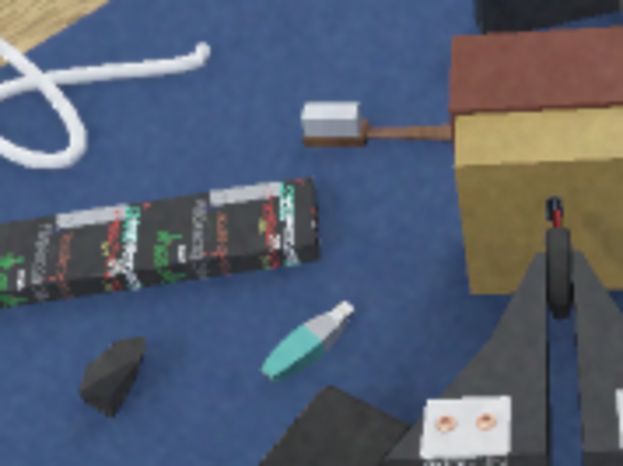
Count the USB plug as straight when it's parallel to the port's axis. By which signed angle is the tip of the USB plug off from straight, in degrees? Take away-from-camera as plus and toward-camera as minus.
-7°
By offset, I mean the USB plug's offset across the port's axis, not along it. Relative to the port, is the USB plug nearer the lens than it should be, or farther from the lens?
Nearer
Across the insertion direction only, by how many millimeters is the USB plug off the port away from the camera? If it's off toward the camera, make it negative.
-6 mm
